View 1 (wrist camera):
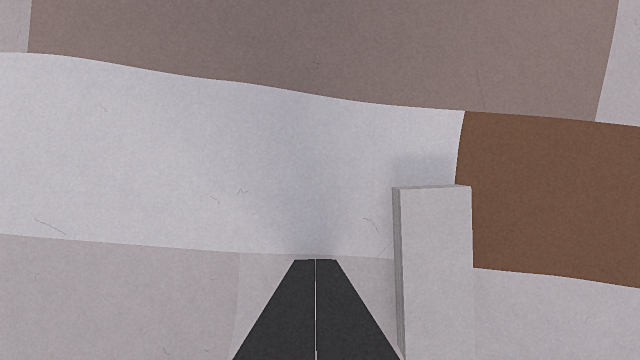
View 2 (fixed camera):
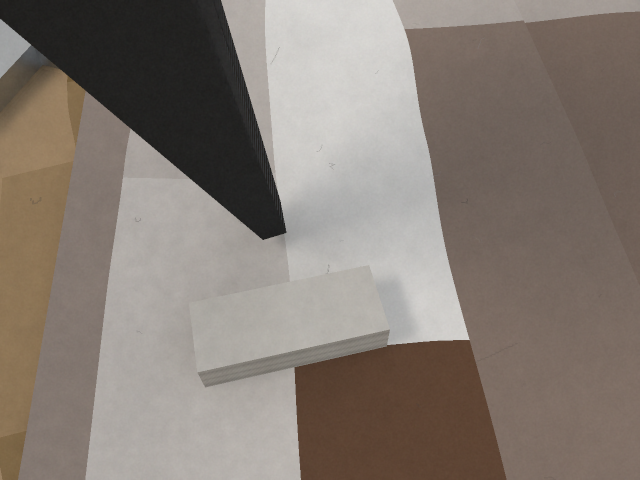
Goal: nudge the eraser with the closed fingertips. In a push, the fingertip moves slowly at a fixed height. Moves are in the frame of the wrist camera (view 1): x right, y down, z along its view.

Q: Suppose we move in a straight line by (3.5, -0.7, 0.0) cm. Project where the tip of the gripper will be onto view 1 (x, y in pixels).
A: (431, 243)

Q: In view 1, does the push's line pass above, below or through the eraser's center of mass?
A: Above it

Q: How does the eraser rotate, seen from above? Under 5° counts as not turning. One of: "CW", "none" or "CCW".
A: CW
